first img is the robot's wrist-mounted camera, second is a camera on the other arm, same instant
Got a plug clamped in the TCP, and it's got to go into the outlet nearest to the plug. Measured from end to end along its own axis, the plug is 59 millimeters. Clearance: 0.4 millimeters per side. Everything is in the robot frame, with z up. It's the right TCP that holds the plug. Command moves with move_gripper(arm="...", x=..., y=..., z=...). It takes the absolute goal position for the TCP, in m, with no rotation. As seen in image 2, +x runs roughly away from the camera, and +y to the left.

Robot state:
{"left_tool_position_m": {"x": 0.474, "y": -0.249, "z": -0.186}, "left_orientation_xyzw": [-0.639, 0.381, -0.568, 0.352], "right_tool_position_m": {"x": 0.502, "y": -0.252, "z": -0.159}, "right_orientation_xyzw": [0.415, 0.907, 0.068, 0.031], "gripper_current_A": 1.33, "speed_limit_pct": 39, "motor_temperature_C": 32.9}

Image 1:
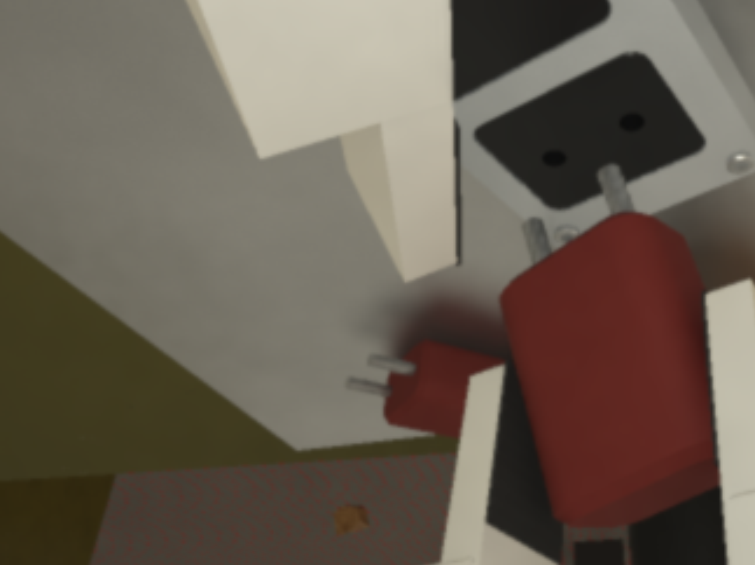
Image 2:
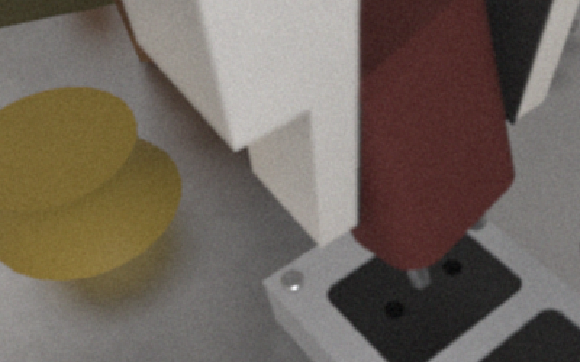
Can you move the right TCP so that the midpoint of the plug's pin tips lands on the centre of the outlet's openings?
move_gripper(arm="right", x=0.505, y=-0.246, z=-0.177)

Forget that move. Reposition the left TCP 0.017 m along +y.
move_gripper(arm="left", x=0.474, y=-0.232, z=-0.186)
